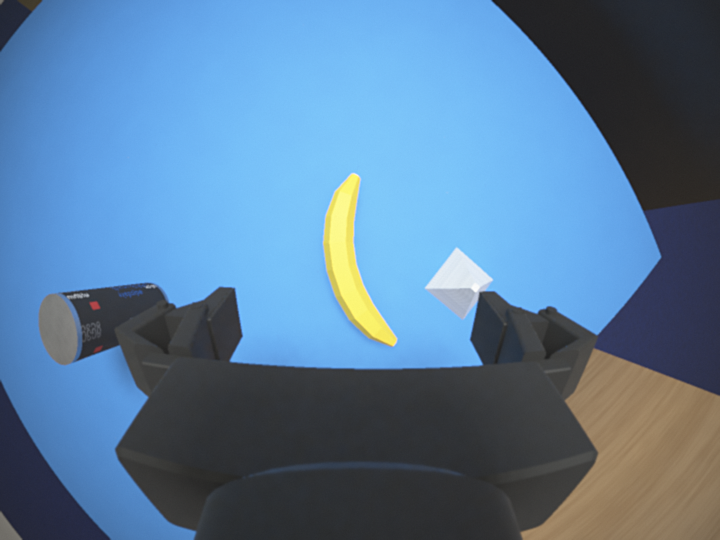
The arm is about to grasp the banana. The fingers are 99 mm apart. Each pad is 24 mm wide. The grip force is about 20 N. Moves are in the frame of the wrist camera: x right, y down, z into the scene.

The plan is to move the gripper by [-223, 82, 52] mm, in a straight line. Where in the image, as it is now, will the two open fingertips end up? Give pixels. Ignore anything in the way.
[51, 382] and [125, 406]

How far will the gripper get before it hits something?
About 157 mm

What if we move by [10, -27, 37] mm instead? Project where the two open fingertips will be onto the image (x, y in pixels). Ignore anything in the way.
[282, 252] and [468, 255]

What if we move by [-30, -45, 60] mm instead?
[230, 226] and [390, 227]

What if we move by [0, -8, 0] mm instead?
[238, 294] and [474, 298]

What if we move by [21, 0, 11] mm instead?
[291, 310] and [506, 311]
